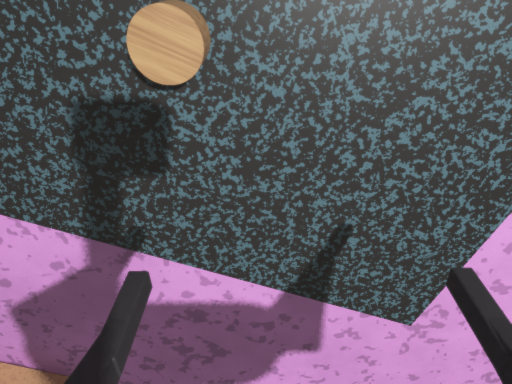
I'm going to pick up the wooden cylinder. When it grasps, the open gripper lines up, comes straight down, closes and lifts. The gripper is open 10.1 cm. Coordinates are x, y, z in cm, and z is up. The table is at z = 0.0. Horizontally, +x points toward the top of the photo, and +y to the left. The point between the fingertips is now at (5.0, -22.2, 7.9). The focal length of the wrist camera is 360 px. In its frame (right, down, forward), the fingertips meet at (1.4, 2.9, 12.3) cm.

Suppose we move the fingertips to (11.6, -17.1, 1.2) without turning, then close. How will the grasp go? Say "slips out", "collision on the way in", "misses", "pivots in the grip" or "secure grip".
secure grip

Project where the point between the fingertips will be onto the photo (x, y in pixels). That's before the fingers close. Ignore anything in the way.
(170, 36)

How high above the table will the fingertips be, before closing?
1.2 cm
